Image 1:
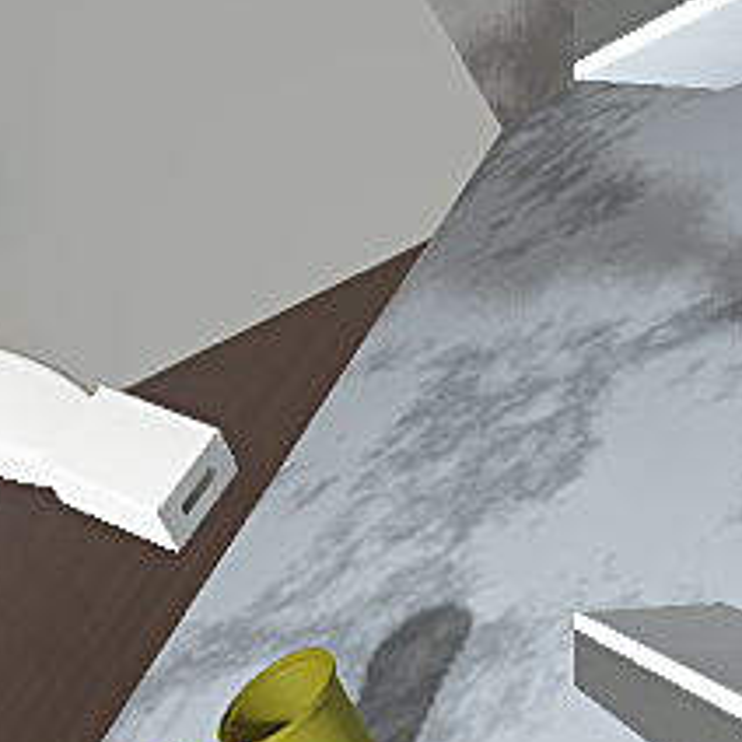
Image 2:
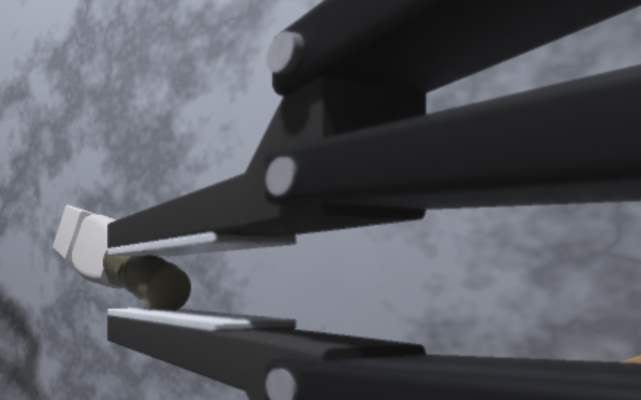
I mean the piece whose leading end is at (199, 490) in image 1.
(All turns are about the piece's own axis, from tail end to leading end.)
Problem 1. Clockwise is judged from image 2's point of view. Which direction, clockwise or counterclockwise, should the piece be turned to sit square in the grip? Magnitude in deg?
16 deg counterclockwise
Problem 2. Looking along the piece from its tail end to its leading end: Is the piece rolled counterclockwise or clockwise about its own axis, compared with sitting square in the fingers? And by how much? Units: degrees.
16 deg clockwise
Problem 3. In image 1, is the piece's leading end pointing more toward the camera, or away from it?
Toward
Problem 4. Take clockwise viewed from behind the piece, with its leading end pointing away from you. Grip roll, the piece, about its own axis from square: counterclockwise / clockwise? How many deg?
16 deg clockwise
